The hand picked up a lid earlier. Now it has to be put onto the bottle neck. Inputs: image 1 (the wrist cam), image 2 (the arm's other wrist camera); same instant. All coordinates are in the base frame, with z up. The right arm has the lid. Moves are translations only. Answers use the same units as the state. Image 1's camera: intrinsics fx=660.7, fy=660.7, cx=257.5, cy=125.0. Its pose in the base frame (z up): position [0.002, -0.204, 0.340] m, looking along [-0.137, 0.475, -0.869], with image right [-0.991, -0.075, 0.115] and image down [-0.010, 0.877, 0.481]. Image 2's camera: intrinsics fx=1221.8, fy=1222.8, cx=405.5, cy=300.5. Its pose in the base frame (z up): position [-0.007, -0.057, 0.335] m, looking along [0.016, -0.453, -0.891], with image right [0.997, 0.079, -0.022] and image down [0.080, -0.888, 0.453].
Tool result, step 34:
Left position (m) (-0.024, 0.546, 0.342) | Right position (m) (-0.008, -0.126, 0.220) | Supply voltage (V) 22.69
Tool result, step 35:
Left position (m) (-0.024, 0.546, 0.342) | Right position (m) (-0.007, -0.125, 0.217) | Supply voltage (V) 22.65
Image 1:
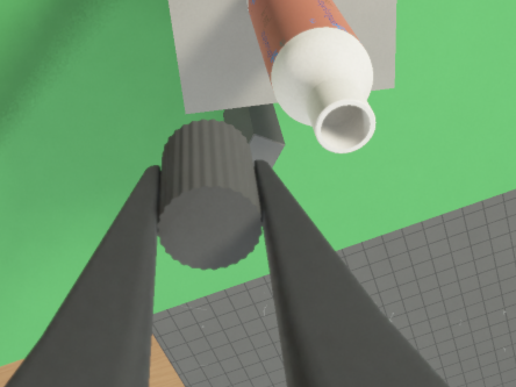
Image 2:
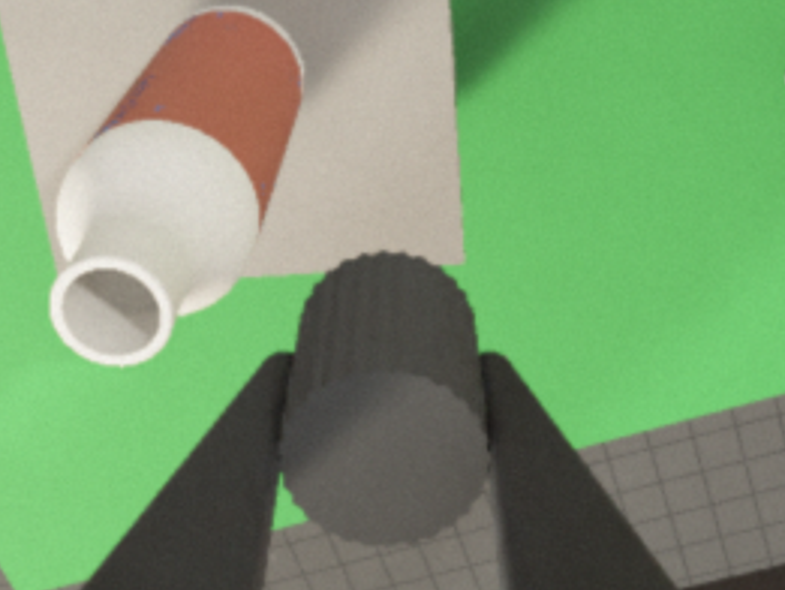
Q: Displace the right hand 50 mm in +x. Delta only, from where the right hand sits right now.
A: (0.050, 0.000, 0.000)

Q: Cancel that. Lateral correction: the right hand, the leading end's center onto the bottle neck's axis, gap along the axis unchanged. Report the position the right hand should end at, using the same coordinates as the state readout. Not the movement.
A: (-0.041, -0.129, 0.217)
